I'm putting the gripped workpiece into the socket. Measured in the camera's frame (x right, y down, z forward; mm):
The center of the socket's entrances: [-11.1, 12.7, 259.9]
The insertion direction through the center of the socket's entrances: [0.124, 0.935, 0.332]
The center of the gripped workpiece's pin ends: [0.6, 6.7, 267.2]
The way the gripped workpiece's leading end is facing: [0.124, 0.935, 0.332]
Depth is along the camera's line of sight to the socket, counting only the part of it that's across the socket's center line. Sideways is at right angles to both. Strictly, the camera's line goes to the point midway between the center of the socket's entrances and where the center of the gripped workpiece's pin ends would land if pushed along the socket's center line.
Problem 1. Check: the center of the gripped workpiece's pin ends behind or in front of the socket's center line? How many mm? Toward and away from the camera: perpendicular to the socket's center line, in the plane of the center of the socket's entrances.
8.0 mm behind
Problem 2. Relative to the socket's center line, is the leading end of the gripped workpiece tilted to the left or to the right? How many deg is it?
0 degrees
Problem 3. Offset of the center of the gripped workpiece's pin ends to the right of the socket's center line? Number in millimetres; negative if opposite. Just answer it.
12.6
